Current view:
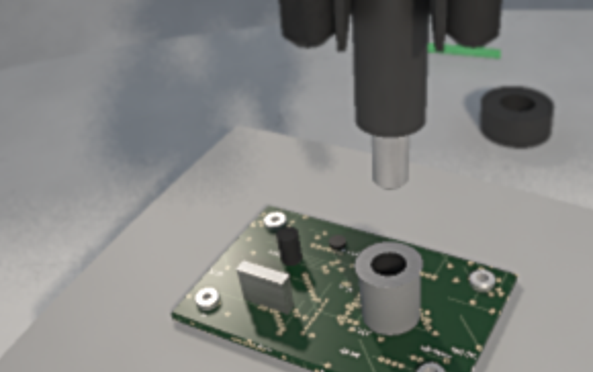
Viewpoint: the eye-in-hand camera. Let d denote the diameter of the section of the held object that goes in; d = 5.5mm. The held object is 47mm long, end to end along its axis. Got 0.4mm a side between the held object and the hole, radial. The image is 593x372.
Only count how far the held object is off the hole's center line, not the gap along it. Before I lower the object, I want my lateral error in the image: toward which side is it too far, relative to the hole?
The right.
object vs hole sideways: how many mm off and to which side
1 mm, right
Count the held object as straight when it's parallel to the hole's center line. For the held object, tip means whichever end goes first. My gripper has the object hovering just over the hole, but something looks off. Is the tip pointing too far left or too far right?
Too far left.
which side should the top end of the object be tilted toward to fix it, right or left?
left
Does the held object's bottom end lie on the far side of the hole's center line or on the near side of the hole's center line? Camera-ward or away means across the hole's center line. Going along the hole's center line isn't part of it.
near side
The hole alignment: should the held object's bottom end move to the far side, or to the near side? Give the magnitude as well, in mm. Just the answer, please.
2 mm to the far side
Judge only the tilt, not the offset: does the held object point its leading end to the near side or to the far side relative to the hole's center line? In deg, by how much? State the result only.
1 degree to the near side
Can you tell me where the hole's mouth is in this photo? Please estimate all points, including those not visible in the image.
(388, 264)
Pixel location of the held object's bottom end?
(390, 182)
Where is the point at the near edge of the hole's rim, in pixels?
(389, 276)
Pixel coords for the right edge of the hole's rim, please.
(407, 263)
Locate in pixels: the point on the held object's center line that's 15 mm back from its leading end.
(390, 94)
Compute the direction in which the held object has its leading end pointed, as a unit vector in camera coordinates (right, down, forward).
[0.00, 0.69, 0.73]
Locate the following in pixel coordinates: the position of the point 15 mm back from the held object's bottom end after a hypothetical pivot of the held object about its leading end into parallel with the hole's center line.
(386, 95)
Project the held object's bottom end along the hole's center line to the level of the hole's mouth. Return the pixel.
(394, 271)
